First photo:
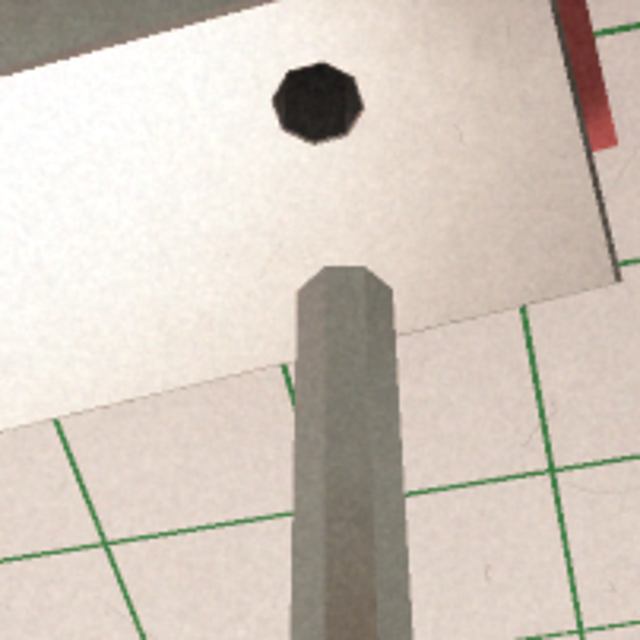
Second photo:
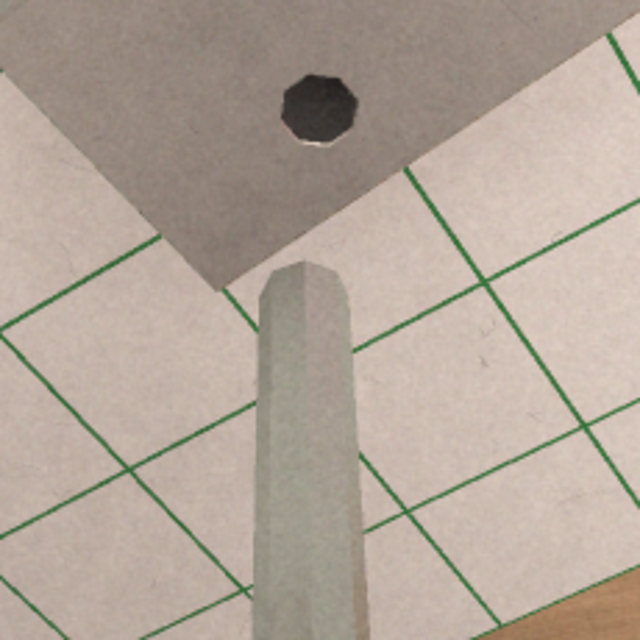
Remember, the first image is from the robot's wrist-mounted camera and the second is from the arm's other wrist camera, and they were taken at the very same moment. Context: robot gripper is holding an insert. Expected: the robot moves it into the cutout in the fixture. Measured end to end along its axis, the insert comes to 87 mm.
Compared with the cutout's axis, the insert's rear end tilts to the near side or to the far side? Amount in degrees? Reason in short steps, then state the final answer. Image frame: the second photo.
If it were straight, the insert would be seen about 34° from end-on
It's seen about 34° from end-on
Its rear end leans 34 - 34 = 0°
Answer: 0 deg

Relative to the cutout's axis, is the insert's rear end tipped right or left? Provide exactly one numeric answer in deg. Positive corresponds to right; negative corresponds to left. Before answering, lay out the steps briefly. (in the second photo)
Tip at (304, 295)
30 mm back along its center line: (307, 478)
If it were straight, that would be at (307, 476)
The difference has a component of 0.3 px left
At about 10.81 px/mm, that's 0.3 / 10.81 = 0.0 mm
Its rear end leans asin(0.0 / 30) = 0° that way
Answer: 0

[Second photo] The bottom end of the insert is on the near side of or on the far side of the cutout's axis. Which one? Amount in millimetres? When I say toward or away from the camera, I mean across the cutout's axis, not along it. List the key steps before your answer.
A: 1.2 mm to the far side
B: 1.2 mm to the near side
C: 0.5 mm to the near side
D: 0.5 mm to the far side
The second photo: tip at (304, 295), cutout at (318, 110)
The first photo: tip at (345, 303), cutout at (318, 104)
Let g be the gap along the axis, d the offset away from the second photo's camera, and s the offset to the right in the second photo
s ≈ -2.4 mm
In the second photo it looks 19.5 mm out along the axis: 0.46 g + 0.89 d + 0.01 s = 19.5
In the first photo it looks 18.5 mm out along the axis: 0.47 g - 0.84 d - 0.28 s = 18.5
Solving: g = 40.1 mm, d = 1.2 mm
Answer: A

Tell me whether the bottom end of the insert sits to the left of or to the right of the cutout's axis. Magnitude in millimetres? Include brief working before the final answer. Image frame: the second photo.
Tip at (304, 295), cutout at (318, 110)
Gap along the axis ≈ 40.2 mm
Pushed straight in, it lands at (300, 121)
Its miss has a component of 18.9 px left
Scale that way ≈ 7.77 px/mm
Offset = 18.9 / 7.77 = 2.4 mm
Answer: 2.4 mm left
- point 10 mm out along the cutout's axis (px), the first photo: (317, 148)
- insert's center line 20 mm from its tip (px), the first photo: (347, 435)
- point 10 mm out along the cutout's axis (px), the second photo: (320, 148)
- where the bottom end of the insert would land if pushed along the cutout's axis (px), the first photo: (342, 100)
